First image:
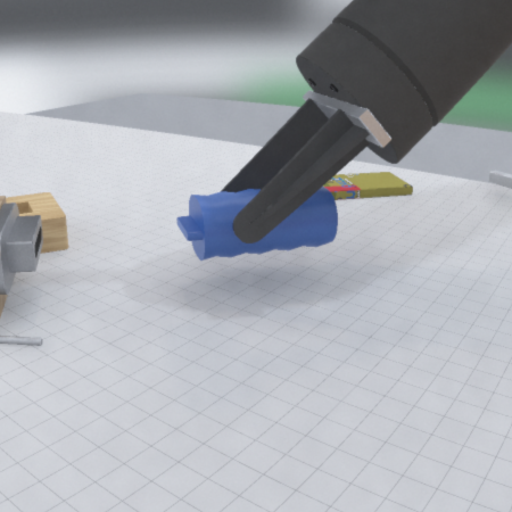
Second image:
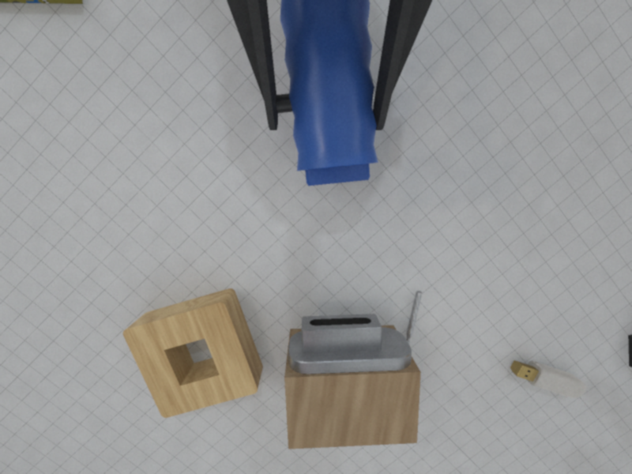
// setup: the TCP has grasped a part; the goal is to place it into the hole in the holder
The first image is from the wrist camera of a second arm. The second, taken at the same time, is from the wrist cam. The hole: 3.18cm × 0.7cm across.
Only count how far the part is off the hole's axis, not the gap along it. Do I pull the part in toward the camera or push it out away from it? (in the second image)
Push it out away from the camera, 2 mm.
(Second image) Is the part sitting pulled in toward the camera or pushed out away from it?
Pulled in toward the camera, 2 mm.
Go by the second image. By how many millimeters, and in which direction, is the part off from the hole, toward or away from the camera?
2 mm toward the camera
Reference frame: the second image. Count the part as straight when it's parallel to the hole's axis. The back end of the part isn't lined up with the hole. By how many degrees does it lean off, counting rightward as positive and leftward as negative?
-4°
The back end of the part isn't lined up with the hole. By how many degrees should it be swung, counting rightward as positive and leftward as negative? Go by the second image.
+4°
